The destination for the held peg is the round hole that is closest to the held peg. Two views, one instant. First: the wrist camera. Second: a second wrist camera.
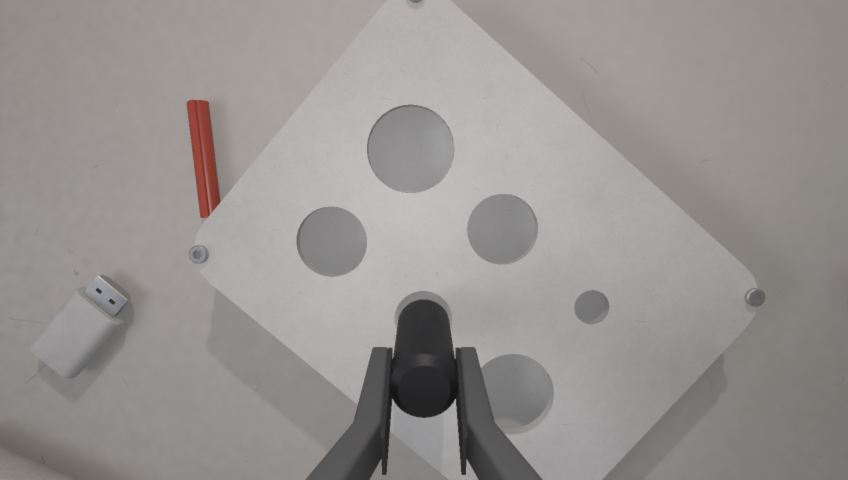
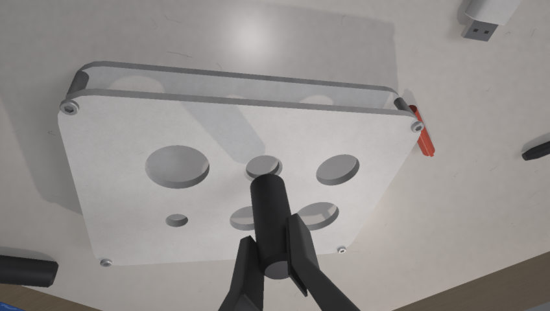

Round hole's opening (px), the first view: [423, 319]
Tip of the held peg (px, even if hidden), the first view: [423, 322]
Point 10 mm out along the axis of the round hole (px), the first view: [423, 327]
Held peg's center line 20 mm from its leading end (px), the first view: [423, 346]
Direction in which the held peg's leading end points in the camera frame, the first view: [0.00, -0.19, 0.98]
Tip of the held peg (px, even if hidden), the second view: [266, 183]
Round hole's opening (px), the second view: [263, 169]
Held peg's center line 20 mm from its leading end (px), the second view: [272, 216]
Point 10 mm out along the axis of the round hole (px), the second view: [266, 184]
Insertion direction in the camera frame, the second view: [-0.18, -0.69, 0.70]
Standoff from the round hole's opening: 8.2 mm
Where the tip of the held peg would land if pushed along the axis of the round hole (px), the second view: [264, 171]
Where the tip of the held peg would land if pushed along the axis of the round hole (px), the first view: [423, 315]

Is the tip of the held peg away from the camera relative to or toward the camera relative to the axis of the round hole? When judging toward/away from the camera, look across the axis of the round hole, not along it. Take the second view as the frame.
Away

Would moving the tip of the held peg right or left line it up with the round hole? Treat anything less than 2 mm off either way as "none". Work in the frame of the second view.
none

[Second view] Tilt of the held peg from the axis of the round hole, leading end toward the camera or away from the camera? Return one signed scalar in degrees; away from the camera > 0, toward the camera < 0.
5

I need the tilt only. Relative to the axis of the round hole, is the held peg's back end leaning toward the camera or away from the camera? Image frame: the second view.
Toward

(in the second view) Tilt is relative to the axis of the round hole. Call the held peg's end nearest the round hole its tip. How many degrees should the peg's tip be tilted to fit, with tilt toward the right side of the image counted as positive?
-2°

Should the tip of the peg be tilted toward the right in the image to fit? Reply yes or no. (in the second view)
no
